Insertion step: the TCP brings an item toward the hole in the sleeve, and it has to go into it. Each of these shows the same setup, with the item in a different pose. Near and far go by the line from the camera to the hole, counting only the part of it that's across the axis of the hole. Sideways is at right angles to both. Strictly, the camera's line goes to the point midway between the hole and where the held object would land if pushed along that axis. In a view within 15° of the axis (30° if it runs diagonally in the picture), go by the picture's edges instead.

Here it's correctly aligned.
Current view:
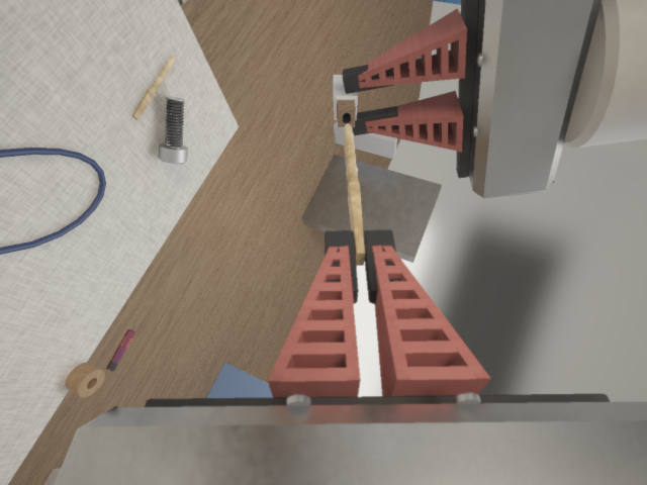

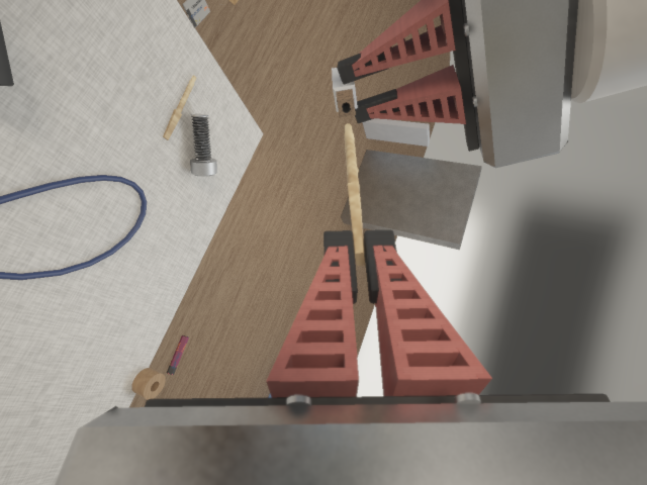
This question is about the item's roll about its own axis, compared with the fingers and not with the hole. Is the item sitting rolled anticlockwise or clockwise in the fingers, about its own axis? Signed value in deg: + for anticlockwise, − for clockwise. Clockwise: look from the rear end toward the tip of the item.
9

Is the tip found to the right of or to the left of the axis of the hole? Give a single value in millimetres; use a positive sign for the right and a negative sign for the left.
0.0

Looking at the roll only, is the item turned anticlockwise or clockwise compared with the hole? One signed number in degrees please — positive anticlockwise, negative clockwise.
0

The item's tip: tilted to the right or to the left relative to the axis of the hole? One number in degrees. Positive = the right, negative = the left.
0

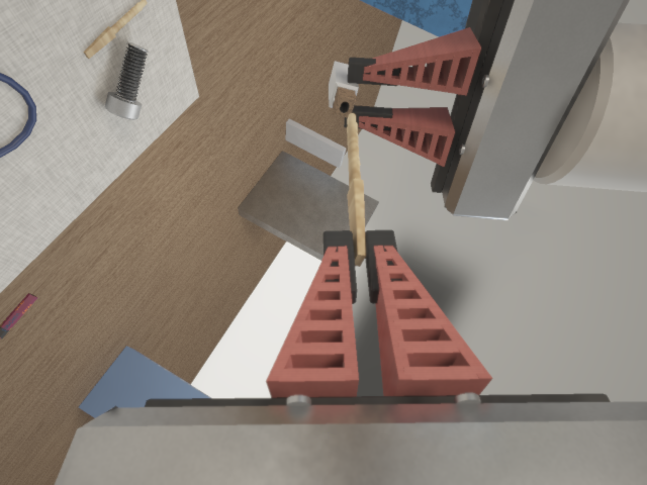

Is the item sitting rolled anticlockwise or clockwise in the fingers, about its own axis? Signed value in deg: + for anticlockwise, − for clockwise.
-13

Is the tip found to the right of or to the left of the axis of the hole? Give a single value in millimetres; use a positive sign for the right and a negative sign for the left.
2.7

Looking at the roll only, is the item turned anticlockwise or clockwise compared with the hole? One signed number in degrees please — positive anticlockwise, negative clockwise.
1

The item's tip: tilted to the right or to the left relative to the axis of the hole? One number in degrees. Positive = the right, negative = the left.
2

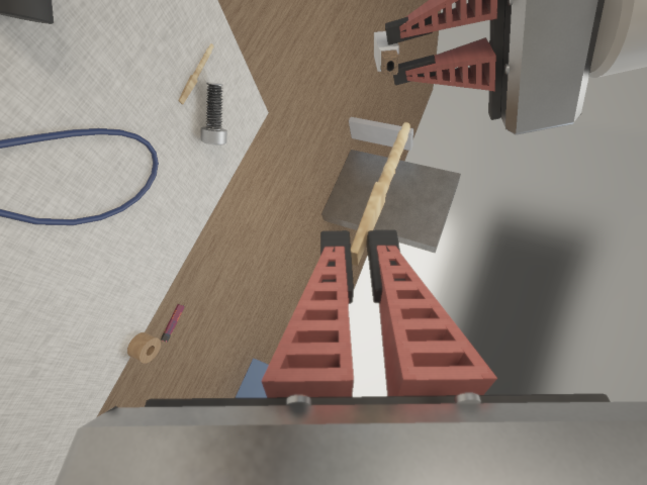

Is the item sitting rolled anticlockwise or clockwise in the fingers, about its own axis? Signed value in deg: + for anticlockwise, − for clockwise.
5

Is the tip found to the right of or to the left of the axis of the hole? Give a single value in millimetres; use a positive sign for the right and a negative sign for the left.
-1.3

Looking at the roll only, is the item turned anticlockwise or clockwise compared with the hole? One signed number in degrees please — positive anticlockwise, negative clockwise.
1

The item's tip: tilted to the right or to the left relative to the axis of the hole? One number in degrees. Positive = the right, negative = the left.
20

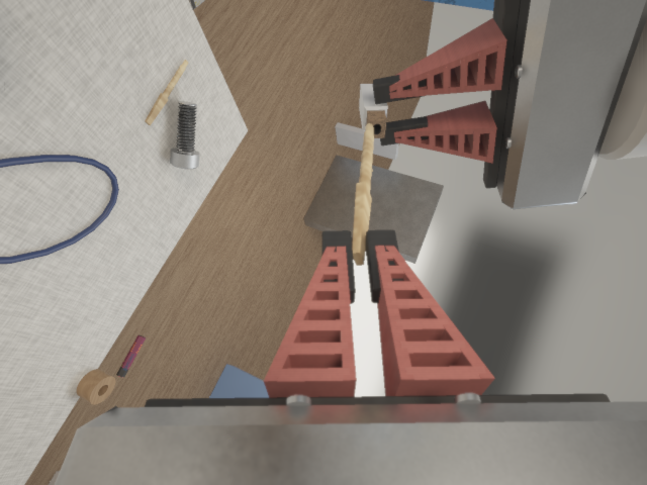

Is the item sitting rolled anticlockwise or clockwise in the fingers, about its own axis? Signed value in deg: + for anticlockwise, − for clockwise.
18

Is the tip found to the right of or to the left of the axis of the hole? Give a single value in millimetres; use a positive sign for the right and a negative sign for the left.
-3.2

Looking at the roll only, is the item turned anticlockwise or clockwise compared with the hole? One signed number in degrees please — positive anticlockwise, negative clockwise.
18

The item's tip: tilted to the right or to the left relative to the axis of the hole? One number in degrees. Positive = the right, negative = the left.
8

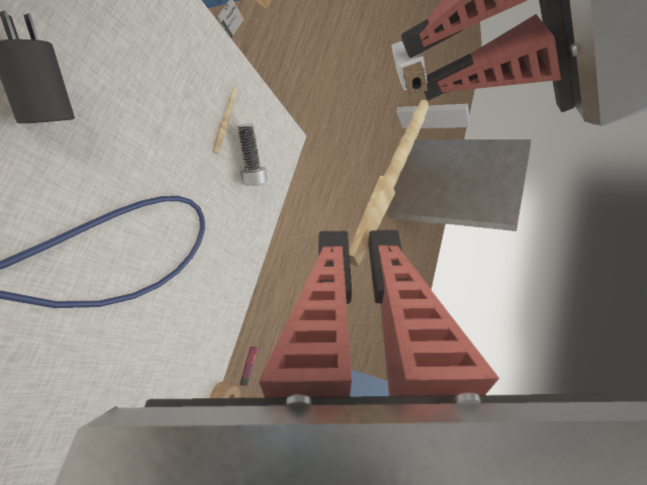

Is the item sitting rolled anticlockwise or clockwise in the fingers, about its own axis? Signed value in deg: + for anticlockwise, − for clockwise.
23

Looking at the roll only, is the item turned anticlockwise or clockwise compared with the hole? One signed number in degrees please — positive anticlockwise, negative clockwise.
1

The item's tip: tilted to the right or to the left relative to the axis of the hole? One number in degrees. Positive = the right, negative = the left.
28

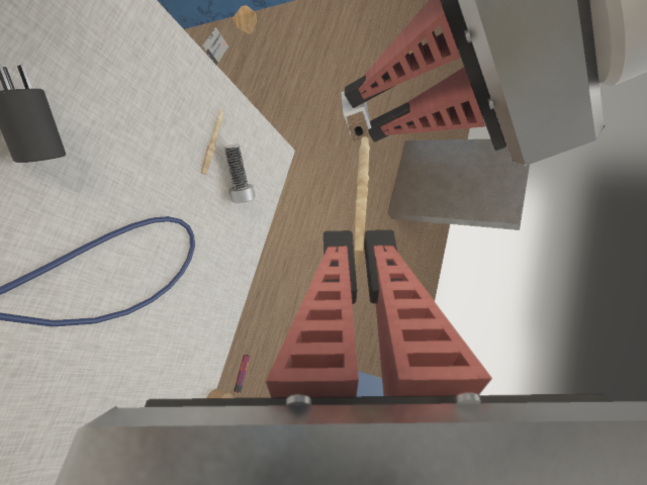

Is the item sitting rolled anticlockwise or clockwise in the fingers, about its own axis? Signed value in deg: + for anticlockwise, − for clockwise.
0

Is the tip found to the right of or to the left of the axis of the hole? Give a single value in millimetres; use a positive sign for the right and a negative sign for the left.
2.4

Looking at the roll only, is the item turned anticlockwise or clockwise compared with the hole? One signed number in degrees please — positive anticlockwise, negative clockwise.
-20

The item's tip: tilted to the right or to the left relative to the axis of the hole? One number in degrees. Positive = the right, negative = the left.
6

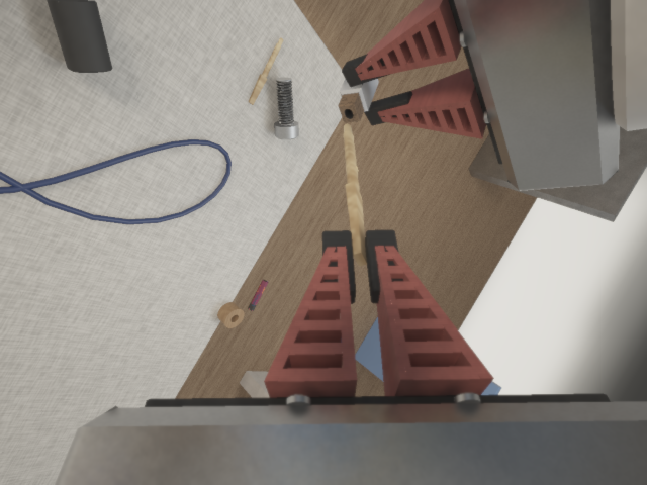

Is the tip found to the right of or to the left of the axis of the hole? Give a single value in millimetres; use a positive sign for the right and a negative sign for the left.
2.1

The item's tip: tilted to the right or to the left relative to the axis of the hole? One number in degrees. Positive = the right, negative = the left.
-14
